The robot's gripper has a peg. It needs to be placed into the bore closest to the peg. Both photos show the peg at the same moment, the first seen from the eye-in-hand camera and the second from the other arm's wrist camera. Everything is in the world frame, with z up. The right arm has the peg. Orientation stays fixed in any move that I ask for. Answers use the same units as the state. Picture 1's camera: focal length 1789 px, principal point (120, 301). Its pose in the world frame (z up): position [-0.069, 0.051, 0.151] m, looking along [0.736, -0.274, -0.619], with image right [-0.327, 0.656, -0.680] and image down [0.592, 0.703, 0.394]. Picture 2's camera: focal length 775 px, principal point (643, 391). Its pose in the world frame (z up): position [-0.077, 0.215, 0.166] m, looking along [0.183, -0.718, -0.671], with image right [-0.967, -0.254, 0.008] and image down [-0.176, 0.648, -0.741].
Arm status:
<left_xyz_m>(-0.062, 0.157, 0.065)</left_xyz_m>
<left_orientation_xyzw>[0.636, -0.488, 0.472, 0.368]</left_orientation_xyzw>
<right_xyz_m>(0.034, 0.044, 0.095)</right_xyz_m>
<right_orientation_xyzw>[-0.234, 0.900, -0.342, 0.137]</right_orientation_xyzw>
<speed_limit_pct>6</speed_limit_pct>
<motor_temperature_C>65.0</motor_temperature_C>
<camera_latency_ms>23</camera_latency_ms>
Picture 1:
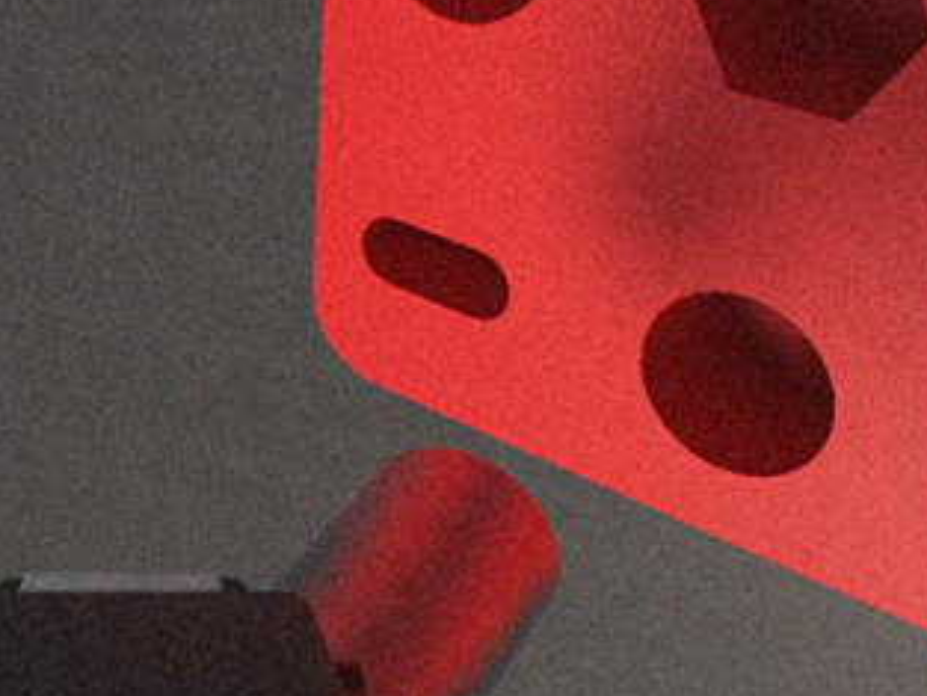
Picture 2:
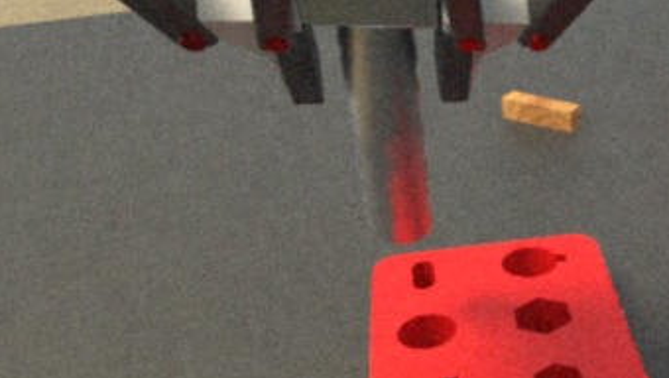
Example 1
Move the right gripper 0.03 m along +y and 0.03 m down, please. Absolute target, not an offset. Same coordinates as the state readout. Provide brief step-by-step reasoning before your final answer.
Now at (0.034, 0.044, 0.095)
Move by (0.000, 0.030, -0.030)
x: 0.034 + 0.000 = 0.034
y: 0.044 + 0.030 = 0.074
z: 0.095 - 0.030 = 0.065
Final answer: (0.034, 0.074, 0.065)
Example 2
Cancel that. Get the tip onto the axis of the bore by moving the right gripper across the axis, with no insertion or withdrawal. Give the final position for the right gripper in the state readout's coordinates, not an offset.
(0.030, 0.049, 0.095)
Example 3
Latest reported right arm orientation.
[-0.234, 0.900, -0.342, 0.137]
